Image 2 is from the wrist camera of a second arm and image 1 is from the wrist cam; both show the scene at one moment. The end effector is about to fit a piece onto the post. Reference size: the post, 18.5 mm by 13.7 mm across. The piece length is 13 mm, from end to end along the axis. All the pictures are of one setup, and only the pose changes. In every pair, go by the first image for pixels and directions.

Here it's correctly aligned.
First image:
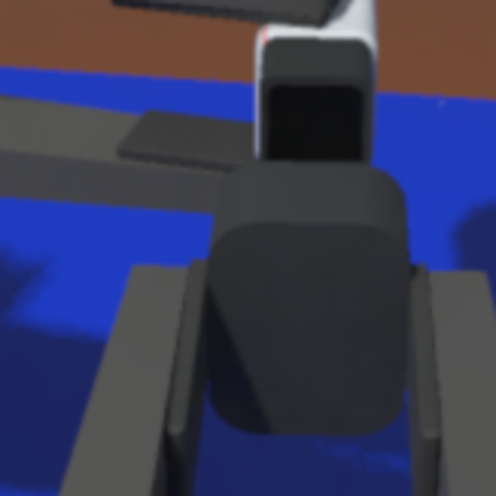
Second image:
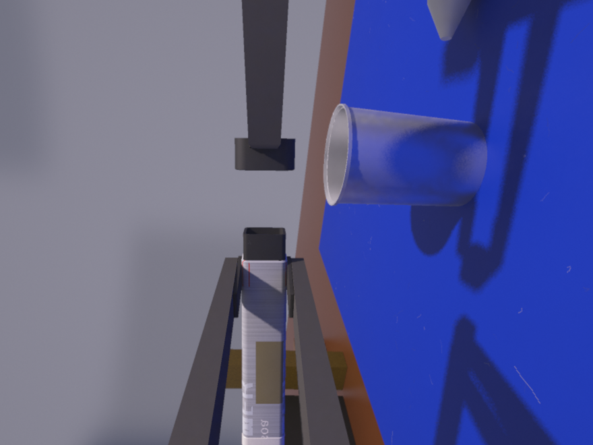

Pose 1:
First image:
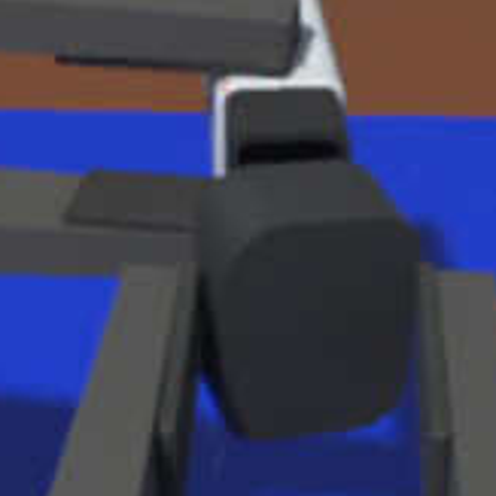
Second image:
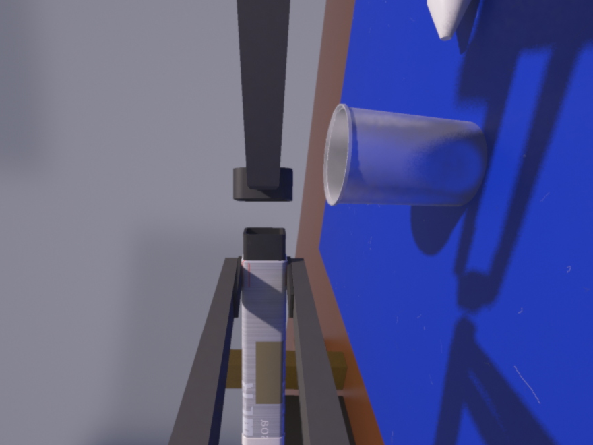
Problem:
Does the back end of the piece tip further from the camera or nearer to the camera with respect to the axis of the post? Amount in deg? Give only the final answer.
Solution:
2° further

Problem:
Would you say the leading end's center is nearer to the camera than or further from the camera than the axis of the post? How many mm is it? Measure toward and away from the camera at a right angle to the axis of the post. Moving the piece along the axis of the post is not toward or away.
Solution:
0.8 mm nearer

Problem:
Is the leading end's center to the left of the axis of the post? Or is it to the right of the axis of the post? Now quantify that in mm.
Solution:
2.1 mm left

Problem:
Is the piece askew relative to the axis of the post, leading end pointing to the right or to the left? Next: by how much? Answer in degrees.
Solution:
12° left
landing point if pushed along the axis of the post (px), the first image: [270, 202]
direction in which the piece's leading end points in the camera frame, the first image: [-0.32, -0.39, 0.86]

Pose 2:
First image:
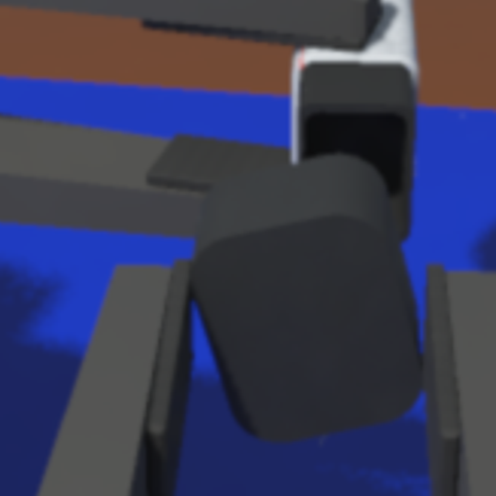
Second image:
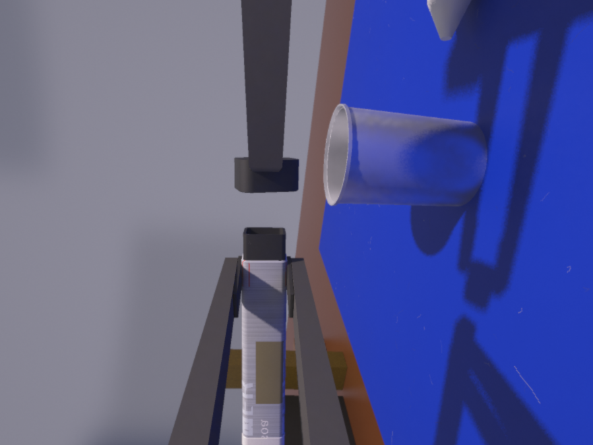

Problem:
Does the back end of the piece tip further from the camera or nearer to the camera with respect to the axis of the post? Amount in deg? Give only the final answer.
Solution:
0°

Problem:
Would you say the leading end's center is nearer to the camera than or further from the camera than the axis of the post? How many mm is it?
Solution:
0.5 mm further

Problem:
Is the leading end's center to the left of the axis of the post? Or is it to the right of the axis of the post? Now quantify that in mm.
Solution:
4.8 mm left

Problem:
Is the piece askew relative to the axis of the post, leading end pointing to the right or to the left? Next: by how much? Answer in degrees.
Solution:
0°
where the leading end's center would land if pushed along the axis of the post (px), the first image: [313, 178]
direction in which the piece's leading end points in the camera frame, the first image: [0.01, -0.40, 0.91]

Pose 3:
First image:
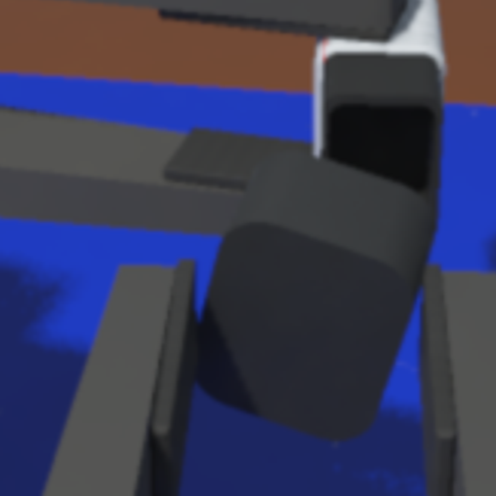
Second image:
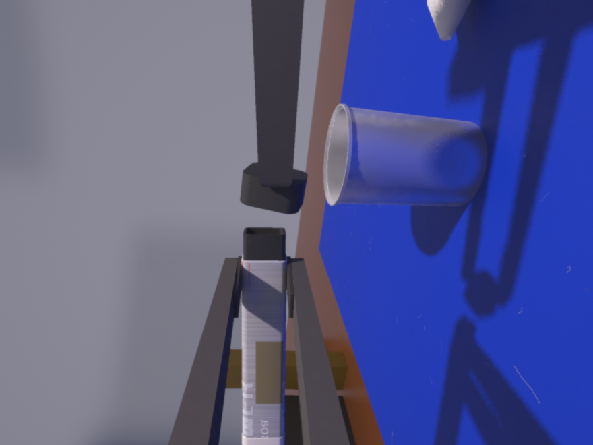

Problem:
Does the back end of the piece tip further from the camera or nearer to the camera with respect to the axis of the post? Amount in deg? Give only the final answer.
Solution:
6° further

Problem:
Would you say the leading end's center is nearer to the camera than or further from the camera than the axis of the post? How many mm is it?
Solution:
3.0 mm further

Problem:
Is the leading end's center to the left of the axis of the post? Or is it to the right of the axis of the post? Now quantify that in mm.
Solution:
5.9 mm left

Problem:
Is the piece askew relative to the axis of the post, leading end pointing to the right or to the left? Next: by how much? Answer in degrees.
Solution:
13° right
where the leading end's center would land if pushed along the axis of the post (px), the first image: [328, 193]
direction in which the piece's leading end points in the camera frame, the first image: [0.23, -0.49, 0.84]

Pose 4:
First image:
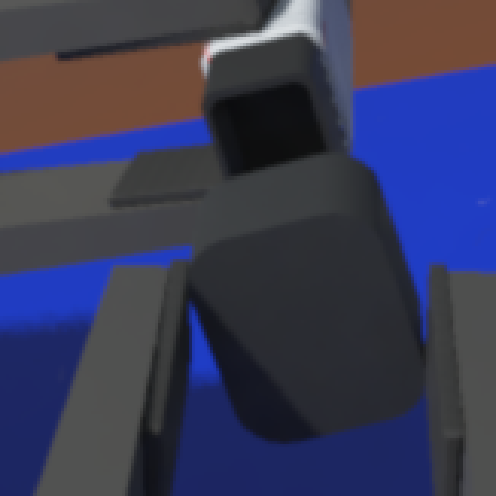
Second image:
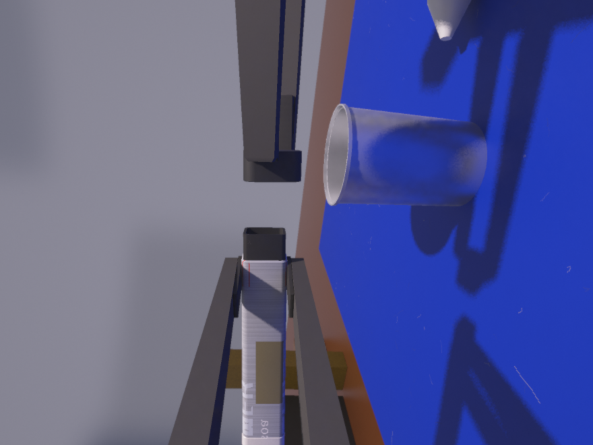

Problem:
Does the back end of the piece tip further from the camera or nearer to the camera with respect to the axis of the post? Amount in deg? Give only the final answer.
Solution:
0°

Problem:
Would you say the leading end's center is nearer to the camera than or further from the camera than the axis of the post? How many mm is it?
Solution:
1.6 mm further

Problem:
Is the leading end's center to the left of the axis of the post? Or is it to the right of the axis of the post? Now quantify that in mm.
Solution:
4.7 mm right

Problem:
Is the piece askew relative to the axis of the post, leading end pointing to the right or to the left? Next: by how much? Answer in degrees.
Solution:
0°
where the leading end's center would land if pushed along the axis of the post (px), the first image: [313, 166]
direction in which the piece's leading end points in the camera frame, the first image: [0.01, -0.40, 0.91]
